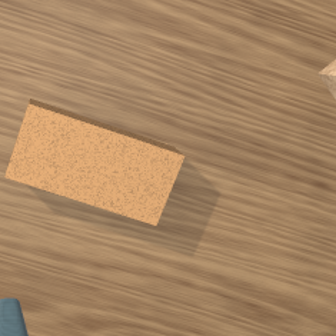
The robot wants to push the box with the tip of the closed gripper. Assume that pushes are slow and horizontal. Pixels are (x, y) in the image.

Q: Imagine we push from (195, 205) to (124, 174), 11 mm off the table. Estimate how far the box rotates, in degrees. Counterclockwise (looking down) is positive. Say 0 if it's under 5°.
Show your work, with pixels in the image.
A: In the image, it goes mostly left.
The center of mass is at (92, 161).
The push's line passes through the center of mass.
Pushing left, through the center of mass, slides it with almost no turn.
Answer: 0
